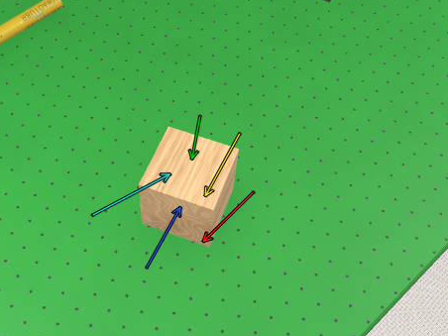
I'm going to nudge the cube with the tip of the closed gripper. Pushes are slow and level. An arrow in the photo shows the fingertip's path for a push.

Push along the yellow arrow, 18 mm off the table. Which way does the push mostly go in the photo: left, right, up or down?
down

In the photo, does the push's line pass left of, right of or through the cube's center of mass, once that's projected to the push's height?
Right of it

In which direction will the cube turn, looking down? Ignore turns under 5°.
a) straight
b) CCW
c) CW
c
